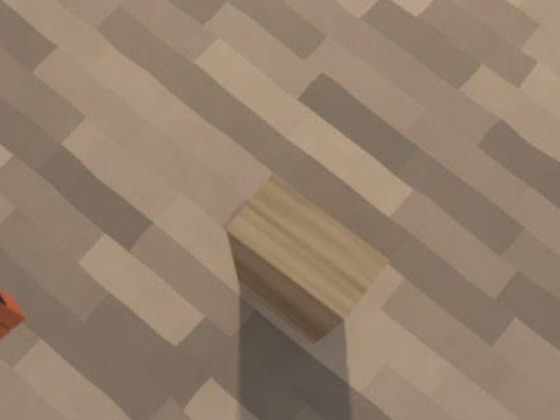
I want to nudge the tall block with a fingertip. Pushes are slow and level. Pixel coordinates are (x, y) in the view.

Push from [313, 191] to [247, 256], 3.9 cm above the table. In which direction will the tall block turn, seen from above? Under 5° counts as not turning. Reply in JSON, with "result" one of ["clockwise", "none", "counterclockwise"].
{"result": "counterclockwise"}
